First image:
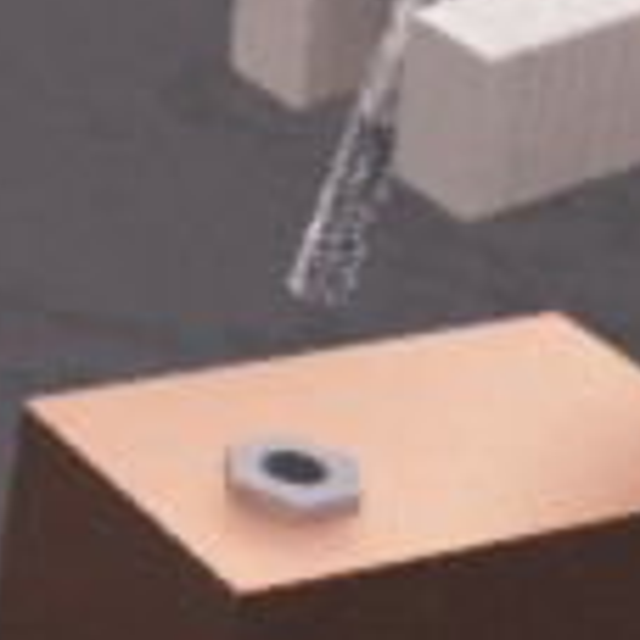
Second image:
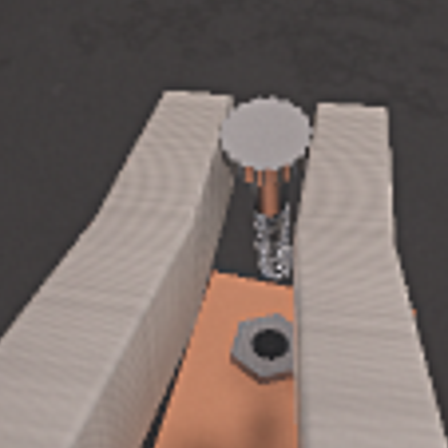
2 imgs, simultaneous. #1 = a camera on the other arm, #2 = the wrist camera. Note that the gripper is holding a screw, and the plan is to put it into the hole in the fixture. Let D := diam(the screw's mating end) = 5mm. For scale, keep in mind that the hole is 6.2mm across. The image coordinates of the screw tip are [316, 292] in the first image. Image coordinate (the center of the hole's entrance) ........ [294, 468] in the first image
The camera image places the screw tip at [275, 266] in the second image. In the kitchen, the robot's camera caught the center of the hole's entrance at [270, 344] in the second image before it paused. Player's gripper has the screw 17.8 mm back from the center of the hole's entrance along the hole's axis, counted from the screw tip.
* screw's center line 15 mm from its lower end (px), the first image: [374, 136]
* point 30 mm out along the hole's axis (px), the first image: [353, 161]
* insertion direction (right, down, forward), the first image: [-0.09, 0.90, 0.42]
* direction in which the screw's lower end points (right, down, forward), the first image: [-0.26, 0.89, 0.37]
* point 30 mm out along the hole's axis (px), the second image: [277, 217]
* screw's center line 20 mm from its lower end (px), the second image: [269, 188]
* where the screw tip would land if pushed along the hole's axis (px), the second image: [271, 337]
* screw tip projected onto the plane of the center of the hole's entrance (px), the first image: [282, 471]
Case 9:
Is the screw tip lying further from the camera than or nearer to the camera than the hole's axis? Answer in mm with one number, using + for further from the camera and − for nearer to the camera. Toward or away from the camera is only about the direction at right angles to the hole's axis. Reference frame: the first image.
-1.0
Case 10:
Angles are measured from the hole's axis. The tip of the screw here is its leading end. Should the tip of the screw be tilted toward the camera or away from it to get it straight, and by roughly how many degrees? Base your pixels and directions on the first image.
Away from the camera, 4.4°
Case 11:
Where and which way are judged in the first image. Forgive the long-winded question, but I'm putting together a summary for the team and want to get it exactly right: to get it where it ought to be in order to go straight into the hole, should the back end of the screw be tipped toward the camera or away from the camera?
Toward
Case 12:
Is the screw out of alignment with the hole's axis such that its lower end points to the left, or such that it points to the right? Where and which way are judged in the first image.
left
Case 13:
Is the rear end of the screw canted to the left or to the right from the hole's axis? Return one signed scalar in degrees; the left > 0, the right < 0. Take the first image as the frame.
-8.8
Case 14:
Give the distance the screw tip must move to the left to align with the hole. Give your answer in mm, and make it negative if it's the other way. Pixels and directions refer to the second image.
0.1
